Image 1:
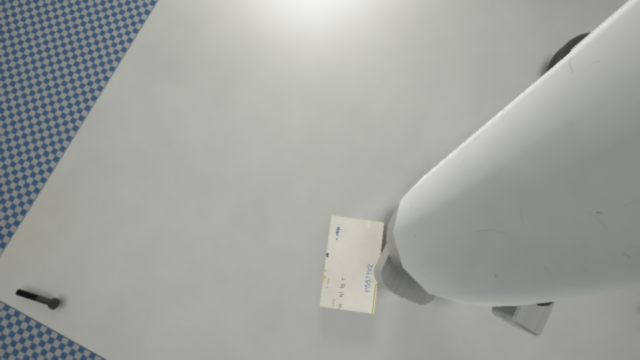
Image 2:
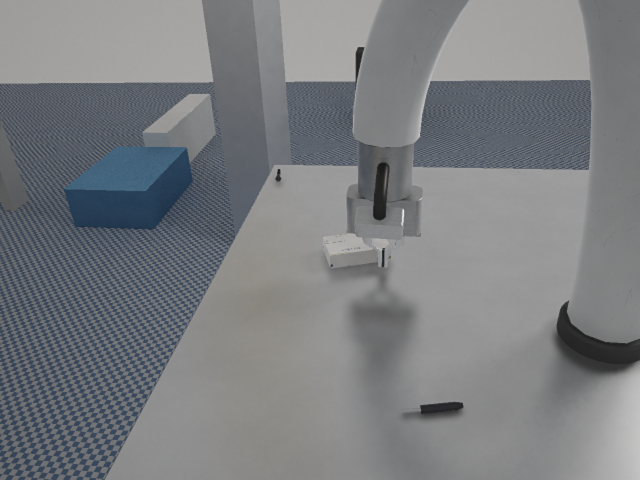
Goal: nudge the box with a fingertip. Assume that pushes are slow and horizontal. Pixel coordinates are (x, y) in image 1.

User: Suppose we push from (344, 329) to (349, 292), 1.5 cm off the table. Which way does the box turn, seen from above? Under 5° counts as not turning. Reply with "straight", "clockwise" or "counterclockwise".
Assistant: straight
